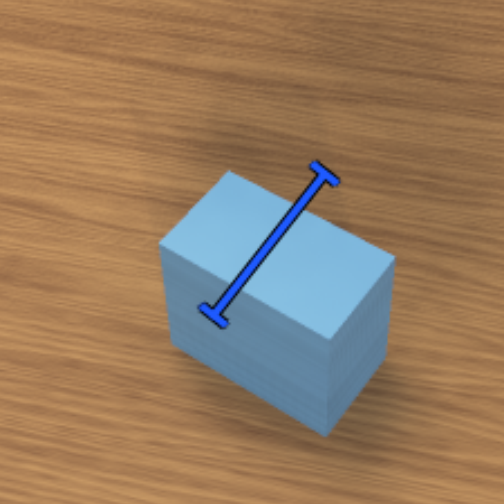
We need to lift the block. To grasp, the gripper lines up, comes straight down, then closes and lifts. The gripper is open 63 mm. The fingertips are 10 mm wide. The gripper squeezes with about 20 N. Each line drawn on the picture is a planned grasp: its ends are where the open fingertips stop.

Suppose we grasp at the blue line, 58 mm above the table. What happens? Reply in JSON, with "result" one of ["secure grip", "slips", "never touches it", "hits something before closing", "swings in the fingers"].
{"result": "never touches it"}
